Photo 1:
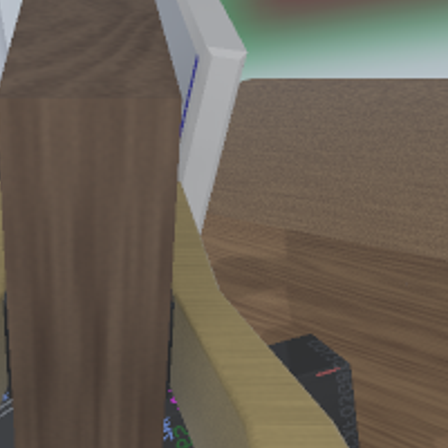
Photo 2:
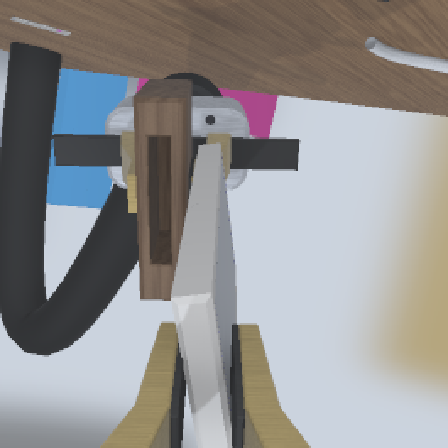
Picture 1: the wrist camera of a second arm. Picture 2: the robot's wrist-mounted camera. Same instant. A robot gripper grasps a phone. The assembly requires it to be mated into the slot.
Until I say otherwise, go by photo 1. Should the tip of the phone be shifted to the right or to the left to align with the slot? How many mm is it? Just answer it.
left, 21 mm
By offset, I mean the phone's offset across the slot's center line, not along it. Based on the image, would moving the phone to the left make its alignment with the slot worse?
No
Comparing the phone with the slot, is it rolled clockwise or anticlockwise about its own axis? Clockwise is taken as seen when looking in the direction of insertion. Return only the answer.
anticlockwise
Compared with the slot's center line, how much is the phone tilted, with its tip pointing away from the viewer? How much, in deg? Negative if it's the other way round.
2.3
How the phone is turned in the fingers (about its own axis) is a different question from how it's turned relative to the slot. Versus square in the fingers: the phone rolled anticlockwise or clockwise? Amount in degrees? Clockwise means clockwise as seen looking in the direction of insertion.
anticlockwise, 8.4 degrees
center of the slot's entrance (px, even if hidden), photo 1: [86, 180]
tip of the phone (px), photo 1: [199, 168]
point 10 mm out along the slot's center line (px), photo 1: [87, 156]
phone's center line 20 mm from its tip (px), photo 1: [186, 123]
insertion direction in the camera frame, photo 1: [0.00, 0.47, -0.88]
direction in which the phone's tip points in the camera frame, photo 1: [0.02, 0.50, -0.87]
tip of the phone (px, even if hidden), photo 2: [218, 209]
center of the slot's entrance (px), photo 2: [160, 203]
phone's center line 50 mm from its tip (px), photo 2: [215, 265]
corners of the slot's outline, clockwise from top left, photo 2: [147, 136], [170, 136], [172, 264], [150, 264]
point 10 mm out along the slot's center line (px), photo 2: [158, 211]
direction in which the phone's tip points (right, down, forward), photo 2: [0.03, -0.48, 0.88]
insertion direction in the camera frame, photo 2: [0.01, -0.45, 0.89]
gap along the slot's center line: 4 mm
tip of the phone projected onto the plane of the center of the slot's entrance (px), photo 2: [218, 206]
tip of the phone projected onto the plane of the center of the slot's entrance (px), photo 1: [201, 177]
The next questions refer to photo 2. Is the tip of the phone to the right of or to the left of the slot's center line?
right
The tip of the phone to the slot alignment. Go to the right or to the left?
left
